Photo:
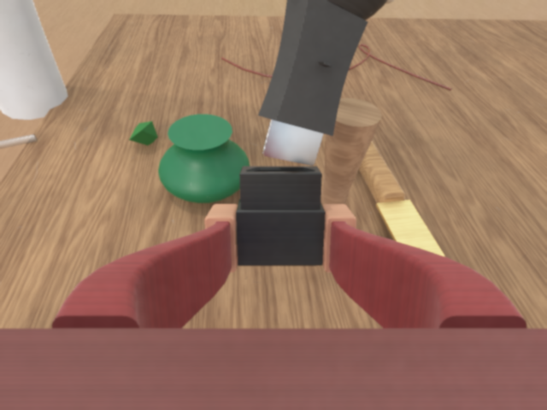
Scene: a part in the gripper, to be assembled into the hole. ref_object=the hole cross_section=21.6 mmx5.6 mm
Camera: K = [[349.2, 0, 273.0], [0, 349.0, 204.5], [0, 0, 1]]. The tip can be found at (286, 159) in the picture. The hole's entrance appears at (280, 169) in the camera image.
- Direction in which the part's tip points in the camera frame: [-0.26, 0.93, 0.24]
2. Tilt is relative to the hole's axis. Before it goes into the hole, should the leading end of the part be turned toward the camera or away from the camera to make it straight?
away
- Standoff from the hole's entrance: 3.3 mm
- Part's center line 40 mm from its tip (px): (321, 34)
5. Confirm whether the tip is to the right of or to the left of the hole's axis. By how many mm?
Right, 1.9 mm
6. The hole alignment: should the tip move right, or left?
Left
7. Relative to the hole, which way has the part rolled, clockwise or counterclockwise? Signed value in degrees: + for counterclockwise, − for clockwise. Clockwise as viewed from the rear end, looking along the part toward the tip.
27
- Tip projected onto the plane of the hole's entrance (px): (286, 169)
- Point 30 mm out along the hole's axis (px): (281, 74)
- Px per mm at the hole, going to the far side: 0.7
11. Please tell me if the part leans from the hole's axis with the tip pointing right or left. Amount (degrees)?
Left, 15 degrees
